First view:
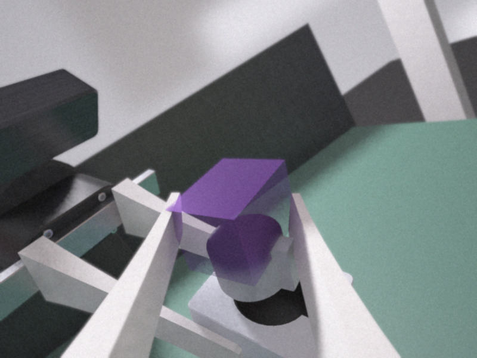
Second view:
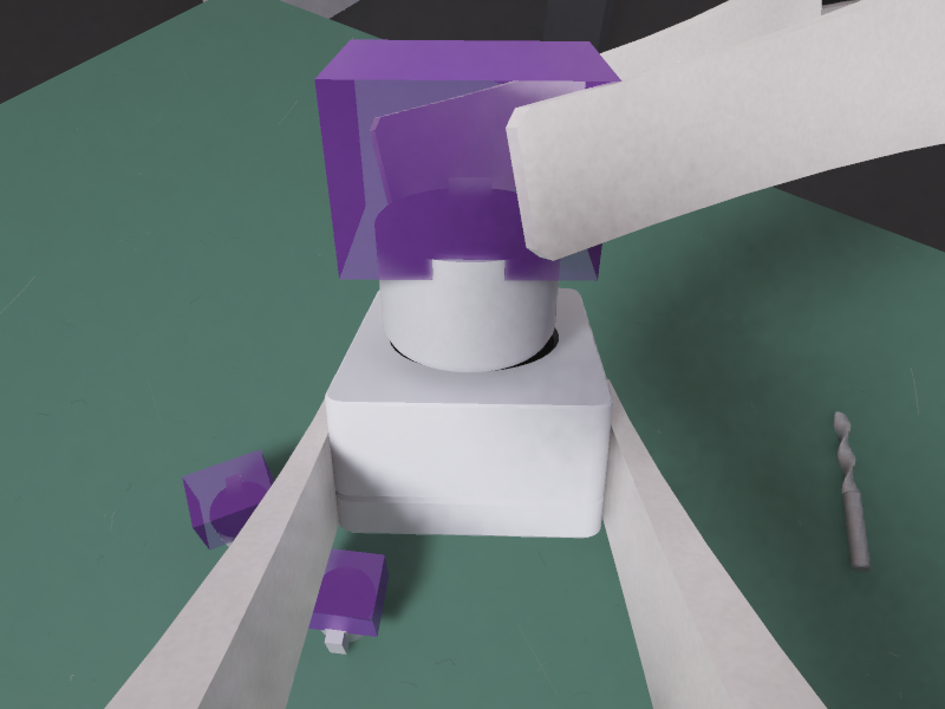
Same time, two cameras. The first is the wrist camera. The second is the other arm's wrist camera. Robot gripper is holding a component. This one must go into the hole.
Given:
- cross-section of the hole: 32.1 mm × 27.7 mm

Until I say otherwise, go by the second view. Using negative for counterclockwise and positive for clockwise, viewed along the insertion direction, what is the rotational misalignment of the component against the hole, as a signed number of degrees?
-2°
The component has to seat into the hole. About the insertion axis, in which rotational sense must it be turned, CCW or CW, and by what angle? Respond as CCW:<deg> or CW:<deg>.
CW:2
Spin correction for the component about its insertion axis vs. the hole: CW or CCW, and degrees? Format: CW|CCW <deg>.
CW 2
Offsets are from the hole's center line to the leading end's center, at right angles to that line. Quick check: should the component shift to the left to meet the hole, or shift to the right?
It should shift to the right.
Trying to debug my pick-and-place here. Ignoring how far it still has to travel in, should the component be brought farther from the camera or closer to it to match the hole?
Farther
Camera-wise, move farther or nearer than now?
Farther
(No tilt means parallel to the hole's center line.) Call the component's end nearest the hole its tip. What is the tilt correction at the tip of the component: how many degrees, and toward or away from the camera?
9° toward the camera
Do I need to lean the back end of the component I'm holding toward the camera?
No.
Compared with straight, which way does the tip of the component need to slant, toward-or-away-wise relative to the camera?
Toward the camera
